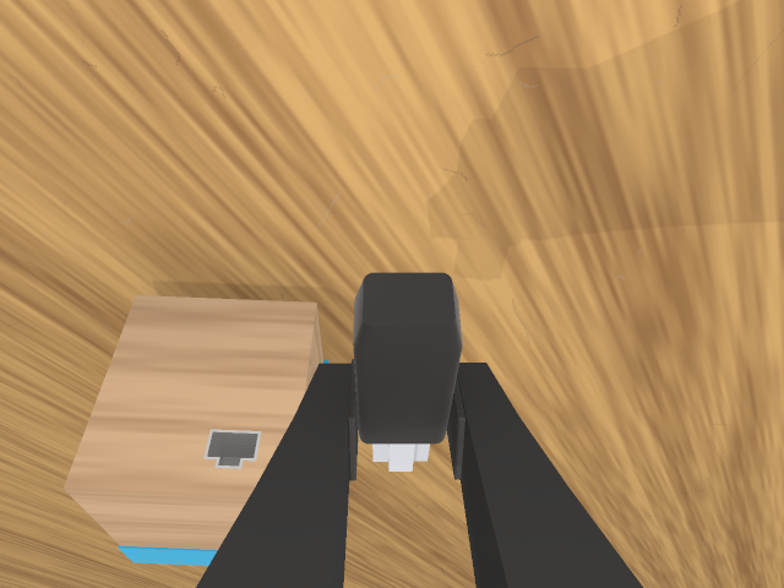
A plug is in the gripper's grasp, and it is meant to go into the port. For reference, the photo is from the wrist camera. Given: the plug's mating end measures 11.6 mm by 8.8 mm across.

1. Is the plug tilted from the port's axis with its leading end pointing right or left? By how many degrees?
right, 1.1°
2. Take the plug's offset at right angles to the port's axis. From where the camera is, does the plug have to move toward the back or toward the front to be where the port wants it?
back
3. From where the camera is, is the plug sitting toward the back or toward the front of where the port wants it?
front
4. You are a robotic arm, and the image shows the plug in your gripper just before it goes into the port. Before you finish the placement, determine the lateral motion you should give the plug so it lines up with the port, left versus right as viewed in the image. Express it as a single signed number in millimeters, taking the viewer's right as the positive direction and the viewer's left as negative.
-38 mm
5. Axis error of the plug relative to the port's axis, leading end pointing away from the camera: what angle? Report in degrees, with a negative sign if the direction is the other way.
+1.3
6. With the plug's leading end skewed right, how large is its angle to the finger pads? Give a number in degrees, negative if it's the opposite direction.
0.0
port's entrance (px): (232, 445)
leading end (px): (399, 447)
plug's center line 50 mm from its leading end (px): (407, 311)
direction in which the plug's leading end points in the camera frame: [-0.01, 0.61, 0.79]
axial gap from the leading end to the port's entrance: 24 mm
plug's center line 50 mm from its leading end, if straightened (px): (411, 305)
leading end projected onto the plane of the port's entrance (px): (396, 489)
